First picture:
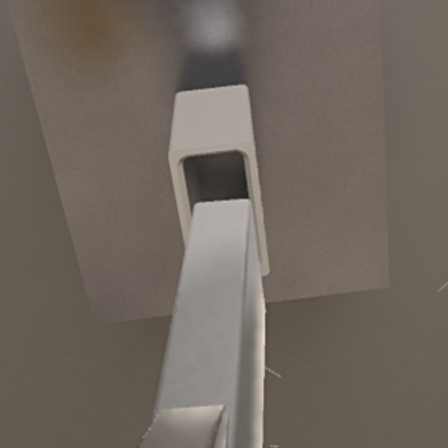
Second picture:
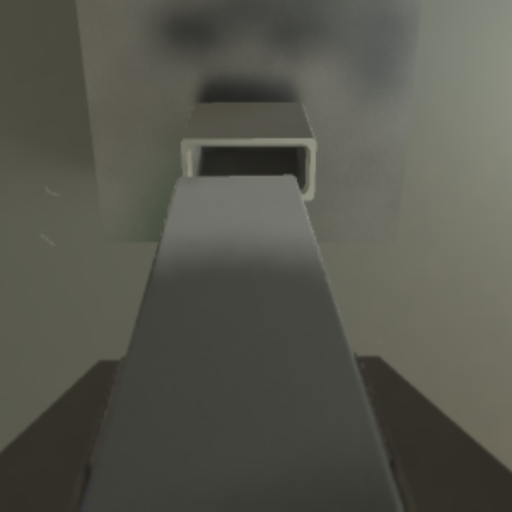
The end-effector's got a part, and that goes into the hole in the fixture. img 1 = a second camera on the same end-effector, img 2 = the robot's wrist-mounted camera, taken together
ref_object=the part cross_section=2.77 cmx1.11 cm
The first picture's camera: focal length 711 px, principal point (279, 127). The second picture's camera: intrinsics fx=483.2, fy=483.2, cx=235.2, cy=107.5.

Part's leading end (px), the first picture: (230, 260)
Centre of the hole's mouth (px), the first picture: (221, 216)
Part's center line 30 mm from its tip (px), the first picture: (220, 371)
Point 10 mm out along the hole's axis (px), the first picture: (221, 244)
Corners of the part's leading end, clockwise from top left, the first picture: (193, 203), (251, 198), (265, 313), (212, 317)
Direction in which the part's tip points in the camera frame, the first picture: [0.00, -0.42, 0.91]
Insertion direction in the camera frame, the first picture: [-0.08, -0.44, 0.89]
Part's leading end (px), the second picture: (236, 198)
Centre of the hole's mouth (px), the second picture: (248, 170)
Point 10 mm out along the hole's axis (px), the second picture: (248, 188)
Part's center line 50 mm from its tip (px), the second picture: (238, 357)
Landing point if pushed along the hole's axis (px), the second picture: (237, 175)
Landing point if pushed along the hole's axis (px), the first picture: (229, 226)

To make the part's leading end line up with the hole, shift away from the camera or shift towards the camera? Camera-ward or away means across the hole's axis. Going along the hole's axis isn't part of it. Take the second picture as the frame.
Towards

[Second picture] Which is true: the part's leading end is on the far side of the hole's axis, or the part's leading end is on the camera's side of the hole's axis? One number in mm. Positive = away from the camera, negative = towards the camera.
2

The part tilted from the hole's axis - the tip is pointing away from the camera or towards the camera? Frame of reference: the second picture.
Away

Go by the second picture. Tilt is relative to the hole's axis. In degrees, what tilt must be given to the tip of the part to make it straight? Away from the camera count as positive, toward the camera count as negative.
-4.3°
